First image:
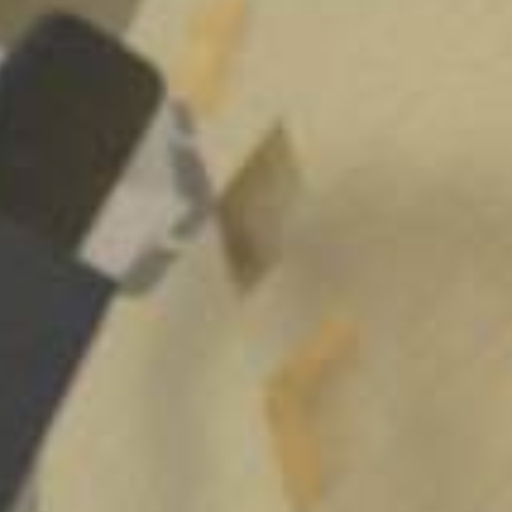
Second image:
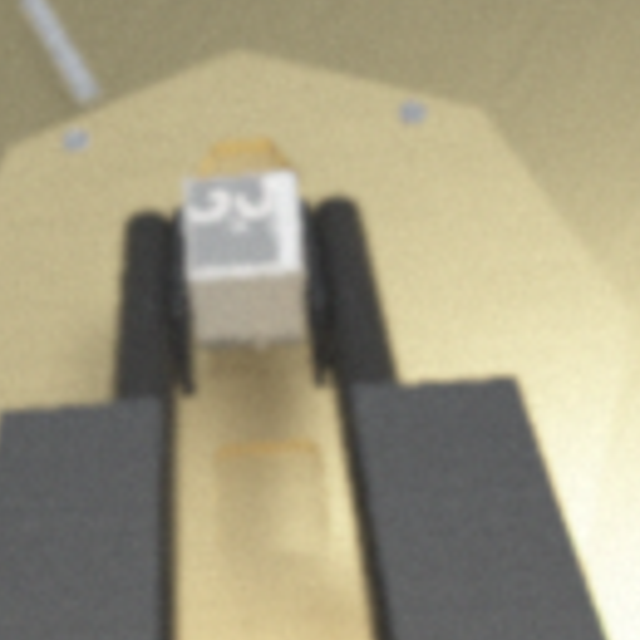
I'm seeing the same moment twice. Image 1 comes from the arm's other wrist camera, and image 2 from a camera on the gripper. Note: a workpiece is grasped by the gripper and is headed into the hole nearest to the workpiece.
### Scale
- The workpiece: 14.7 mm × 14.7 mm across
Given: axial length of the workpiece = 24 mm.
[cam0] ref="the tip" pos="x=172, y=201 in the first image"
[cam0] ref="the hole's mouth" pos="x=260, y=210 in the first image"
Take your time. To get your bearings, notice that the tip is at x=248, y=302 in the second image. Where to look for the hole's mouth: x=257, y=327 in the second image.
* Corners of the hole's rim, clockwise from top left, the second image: x=204, y=286, x=302, y=279, x=312, y=370, x=210, y=377
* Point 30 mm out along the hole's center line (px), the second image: x=251, y=233
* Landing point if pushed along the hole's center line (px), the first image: x=256, y=220
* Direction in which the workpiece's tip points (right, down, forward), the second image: [0.09, 0.49, 0.87]
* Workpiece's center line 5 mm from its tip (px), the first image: x=127, y=192

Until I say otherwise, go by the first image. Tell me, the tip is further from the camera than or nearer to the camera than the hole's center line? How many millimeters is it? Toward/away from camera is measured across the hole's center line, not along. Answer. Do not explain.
Further, 0.3 mm

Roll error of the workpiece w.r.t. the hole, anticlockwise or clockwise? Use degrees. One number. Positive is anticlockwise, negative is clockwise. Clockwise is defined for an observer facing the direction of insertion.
0
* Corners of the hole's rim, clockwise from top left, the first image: x=281, y=114, x=315, y=216, x=238, y=307, x=211, y=204
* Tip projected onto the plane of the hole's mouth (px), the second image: x=250, y=331
